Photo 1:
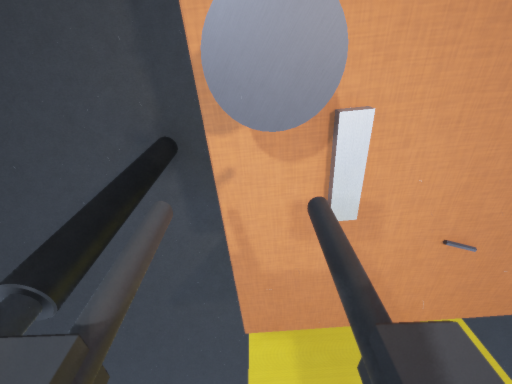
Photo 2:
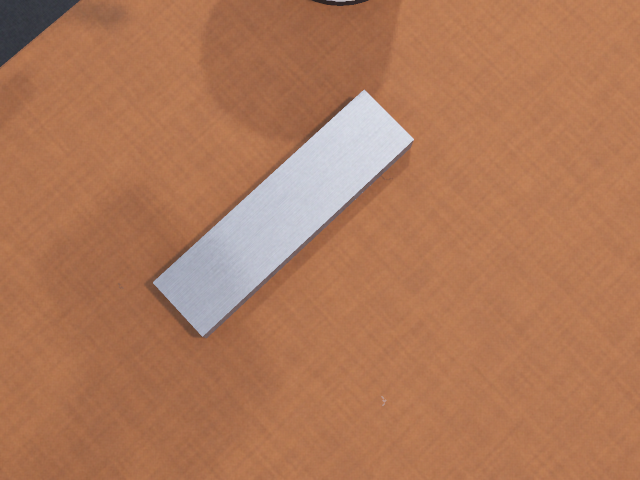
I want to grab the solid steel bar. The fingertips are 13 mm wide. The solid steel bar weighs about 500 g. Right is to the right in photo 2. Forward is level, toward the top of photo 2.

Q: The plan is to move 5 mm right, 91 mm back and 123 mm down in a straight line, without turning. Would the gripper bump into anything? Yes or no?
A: No
